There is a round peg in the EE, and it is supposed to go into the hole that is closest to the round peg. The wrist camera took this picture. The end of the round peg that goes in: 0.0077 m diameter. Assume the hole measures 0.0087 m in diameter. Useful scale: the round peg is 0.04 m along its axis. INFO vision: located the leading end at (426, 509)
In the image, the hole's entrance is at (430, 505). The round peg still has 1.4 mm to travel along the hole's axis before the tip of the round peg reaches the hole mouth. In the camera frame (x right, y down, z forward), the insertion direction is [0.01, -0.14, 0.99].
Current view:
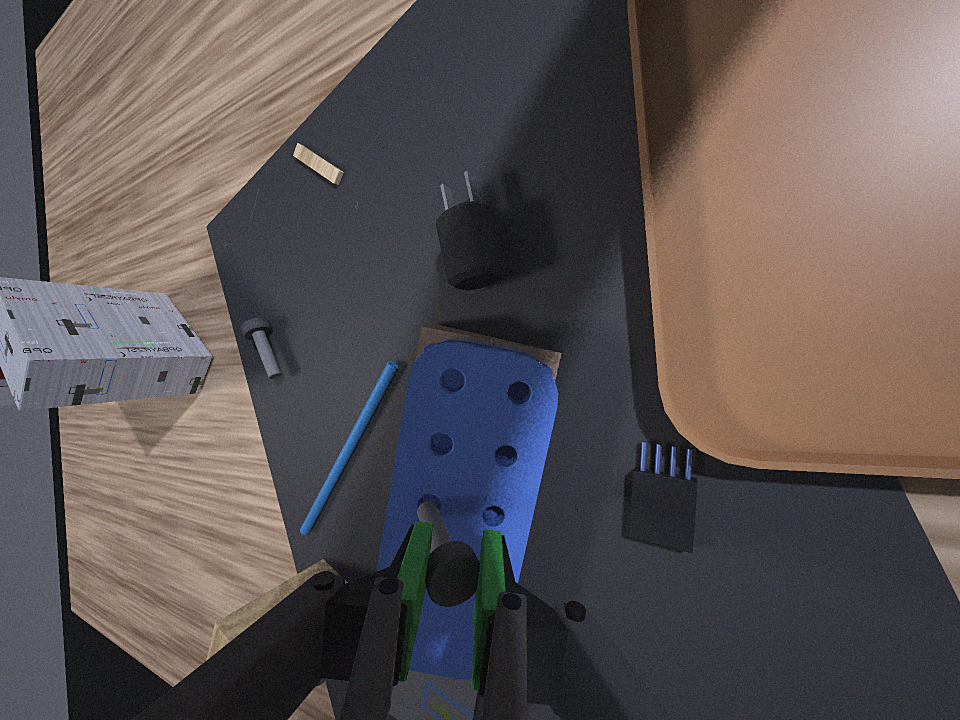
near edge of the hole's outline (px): (433, 495)
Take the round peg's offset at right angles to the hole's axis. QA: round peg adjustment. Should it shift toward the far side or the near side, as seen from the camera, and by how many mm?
Near side, 1 mm
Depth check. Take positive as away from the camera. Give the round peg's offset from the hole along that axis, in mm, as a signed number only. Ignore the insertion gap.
+1
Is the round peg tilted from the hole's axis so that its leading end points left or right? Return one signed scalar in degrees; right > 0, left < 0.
-21
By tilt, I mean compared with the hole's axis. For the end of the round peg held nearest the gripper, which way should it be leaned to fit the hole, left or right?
left
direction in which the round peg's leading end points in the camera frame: [-0.35, -0.17, 0.92]
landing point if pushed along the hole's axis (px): (427, 508)
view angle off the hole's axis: 30 deg
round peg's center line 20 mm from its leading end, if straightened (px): (417, 541)
